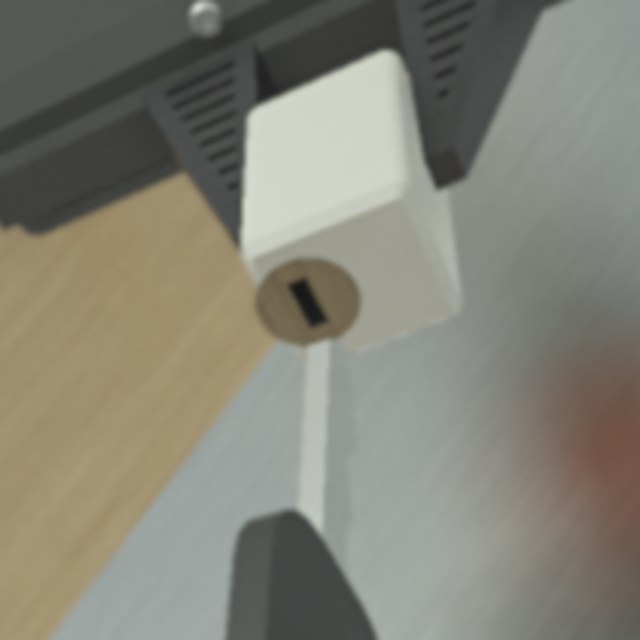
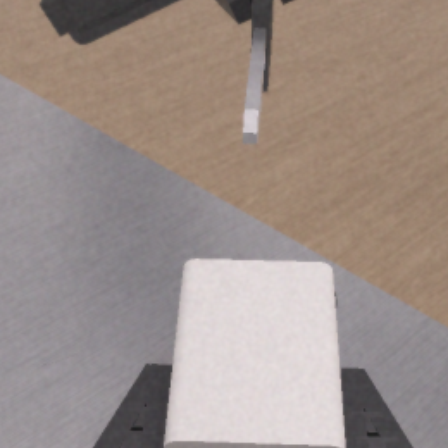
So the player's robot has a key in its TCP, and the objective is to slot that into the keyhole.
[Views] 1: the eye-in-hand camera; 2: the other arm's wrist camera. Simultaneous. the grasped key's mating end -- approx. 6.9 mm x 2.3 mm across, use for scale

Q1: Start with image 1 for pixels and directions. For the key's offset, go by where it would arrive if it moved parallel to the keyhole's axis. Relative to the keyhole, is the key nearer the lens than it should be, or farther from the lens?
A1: Nearer
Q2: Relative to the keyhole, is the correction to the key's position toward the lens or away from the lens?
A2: Away from the lens
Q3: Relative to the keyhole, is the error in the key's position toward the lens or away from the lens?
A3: Toward the lens
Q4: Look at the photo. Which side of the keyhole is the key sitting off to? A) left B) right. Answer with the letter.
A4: B
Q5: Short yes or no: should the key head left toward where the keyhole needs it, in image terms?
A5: Yes
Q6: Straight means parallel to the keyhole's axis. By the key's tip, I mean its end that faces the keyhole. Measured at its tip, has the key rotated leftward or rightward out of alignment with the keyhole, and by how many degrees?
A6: Rightward, 2°
